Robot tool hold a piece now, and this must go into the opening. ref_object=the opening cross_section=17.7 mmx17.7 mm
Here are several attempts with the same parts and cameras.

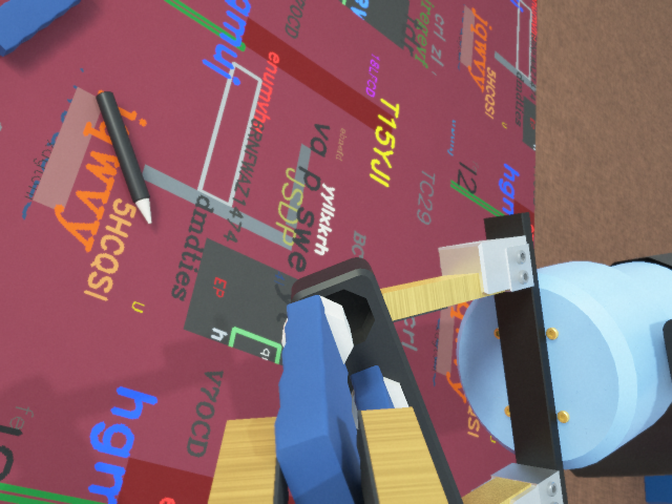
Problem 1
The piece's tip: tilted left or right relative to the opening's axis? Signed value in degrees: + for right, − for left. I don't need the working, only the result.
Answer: +0.8

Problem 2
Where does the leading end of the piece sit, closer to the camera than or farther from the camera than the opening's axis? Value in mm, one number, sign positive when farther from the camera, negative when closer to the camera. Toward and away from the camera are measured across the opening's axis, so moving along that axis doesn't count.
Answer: -3
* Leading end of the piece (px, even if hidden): [316, 326]
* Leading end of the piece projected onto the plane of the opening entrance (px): [316, 315]

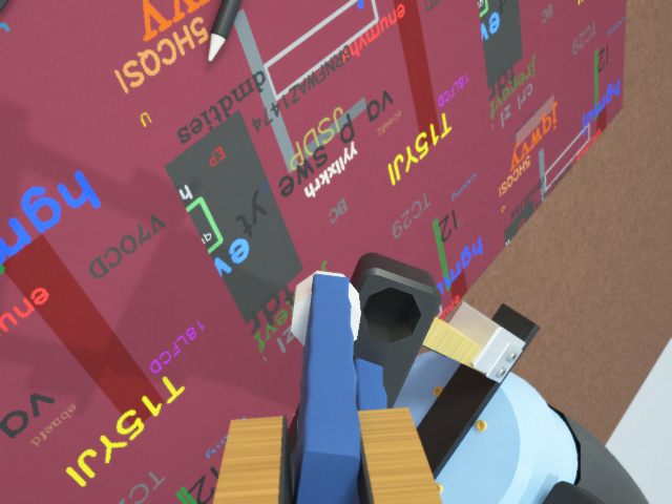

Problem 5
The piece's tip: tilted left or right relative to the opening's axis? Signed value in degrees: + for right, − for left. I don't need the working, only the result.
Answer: 0.0

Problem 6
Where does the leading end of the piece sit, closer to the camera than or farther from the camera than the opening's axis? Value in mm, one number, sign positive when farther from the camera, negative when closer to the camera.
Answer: -14
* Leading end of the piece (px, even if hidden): [325, 300]
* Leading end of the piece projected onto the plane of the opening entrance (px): [326, 278]

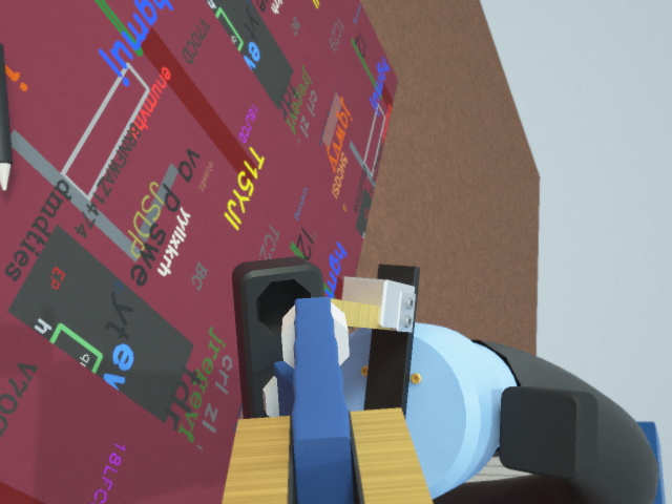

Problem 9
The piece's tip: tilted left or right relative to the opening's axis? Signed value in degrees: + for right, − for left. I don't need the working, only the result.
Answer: +15.4
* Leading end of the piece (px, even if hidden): [314, 326]
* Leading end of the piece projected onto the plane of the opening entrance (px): [293, 307]

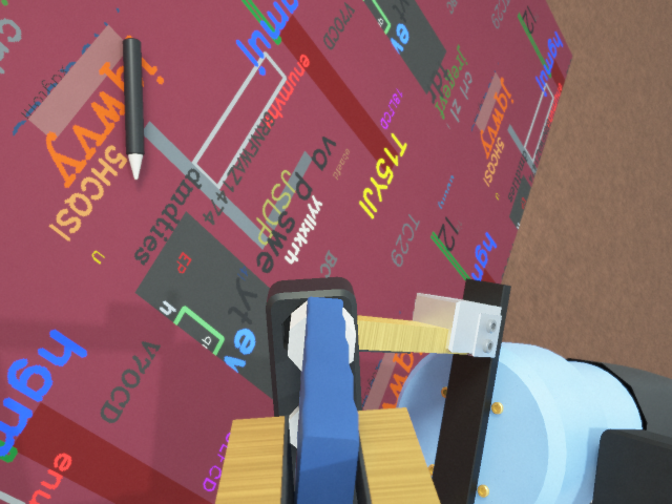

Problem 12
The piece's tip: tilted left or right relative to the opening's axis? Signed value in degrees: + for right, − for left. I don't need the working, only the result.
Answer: +1.1

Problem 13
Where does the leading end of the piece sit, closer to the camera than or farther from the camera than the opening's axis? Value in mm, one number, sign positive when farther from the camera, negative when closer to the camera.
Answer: -4
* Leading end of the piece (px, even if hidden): [321, 327]
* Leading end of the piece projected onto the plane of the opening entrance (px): [320, 319]

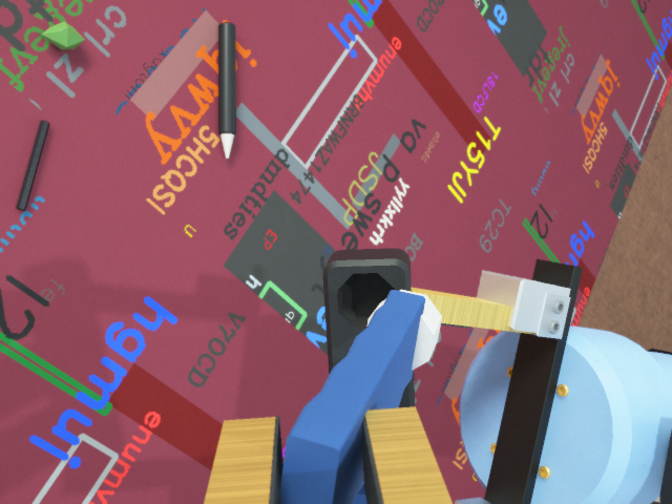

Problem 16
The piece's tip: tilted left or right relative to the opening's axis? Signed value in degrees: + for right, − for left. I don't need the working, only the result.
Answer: +11.0

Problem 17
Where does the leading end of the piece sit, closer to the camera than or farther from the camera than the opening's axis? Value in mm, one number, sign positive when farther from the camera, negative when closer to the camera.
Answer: -2
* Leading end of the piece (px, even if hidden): [409, 320]
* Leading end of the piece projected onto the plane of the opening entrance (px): [409, 300]
